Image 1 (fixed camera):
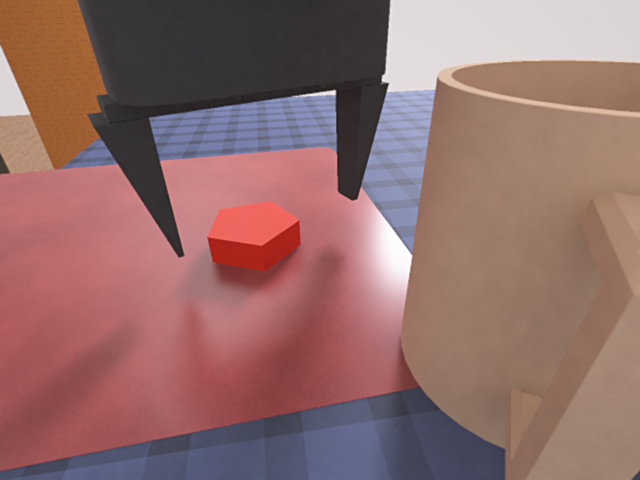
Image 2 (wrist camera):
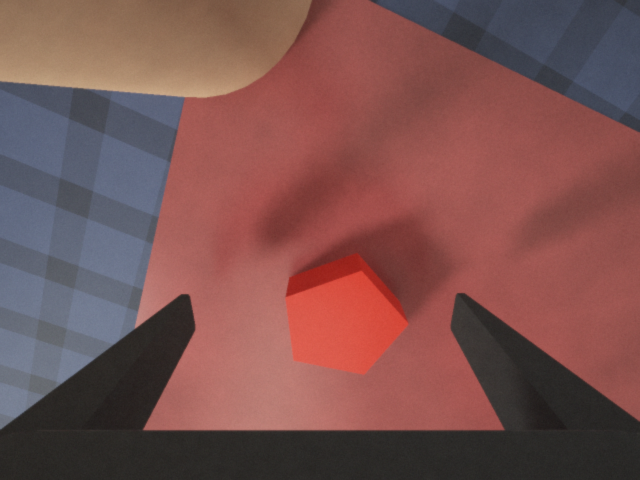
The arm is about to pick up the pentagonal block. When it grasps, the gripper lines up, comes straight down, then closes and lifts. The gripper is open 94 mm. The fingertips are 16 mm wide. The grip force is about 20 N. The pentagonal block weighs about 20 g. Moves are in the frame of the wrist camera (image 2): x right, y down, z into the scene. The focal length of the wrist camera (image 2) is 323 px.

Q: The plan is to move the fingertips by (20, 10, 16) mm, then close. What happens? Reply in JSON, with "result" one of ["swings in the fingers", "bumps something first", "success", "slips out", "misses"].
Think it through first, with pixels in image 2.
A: Open fingertips: (257, 326) and (485, 326)
Their height above the table: 6 mm
Way in: clear.
The fingers overlap it by 9 mm from their tips.
Width at the pads: 44 mm
Once gripped, the pads press on it head-on.
Weight: about 20 g
Center of mass: (341, 315), 6 mm horizontally from the middle of where it's gripped
The pads can hold that.
Answer: {"result": "success"}
